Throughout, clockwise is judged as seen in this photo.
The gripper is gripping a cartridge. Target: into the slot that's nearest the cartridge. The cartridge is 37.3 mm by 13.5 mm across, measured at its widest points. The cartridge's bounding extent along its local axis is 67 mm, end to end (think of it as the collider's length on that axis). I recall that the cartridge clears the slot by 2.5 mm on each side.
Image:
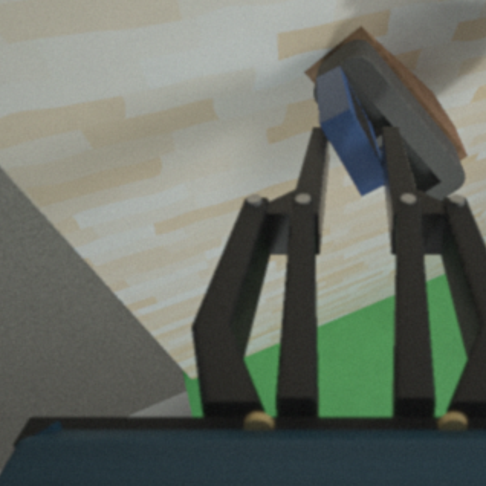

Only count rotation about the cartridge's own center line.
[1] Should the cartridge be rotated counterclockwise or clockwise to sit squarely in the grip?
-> clockwise
